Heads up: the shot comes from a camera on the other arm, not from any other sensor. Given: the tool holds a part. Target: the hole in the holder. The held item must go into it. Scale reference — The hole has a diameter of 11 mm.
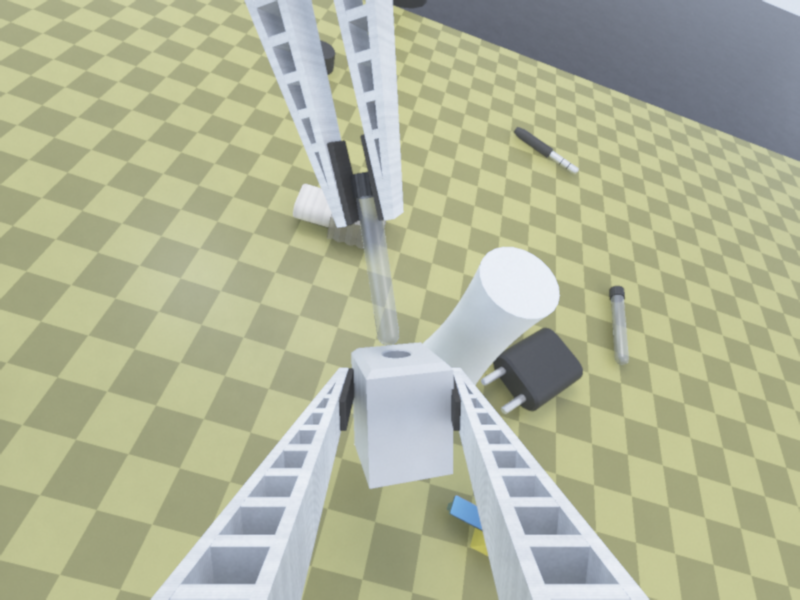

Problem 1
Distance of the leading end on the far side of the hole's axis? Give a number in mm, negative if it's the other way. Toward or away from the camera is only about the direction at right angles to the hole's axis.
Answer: 1.1
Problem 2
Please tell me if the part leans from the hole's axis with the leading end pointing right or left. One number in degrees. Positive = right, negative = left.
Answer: 7
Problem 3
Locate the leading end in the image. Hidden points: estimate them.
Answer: [389, 344]
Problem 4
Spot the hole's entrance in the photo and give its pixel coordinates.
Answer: [396, 353]
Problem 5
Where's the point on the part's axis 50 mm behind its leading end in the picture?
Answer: [370, 212]
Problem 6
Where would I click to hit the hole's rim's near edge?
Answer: [396, 357]
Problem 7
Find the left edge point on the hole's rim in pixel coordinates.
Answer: [382, 353]
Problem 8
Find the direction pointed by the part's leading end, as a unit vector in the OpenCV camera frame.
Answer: [0.14, 0.98, 0.16]
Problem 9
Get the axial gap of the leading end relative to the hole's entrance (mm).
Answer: 3.2 mm
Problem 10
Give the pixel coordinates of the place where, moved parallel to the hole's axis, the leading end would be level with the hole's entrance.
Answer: [389, 352]
